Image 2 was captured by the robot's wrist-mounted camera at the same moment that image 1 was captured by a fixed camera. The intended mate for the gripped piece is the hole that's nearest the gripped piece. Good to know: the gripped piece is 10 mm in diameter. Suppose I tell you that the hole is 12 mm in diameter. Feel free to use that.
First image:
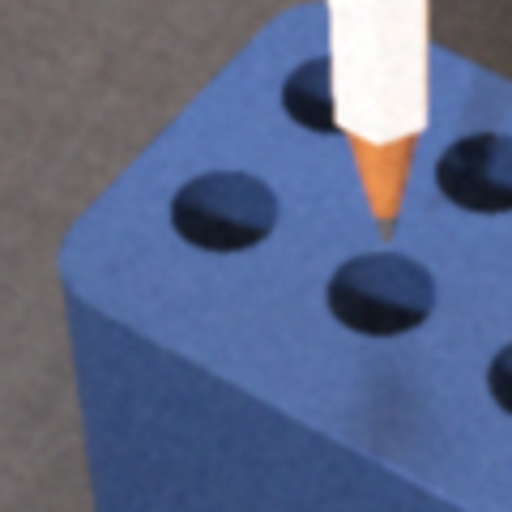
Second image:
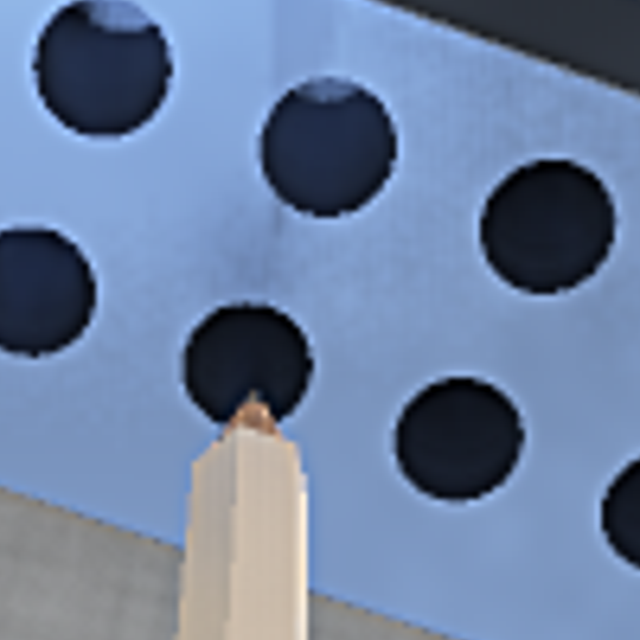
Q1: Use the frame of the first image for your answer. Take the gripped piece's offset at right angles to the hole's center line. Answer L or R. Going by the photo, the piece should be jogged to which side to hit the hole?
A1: L
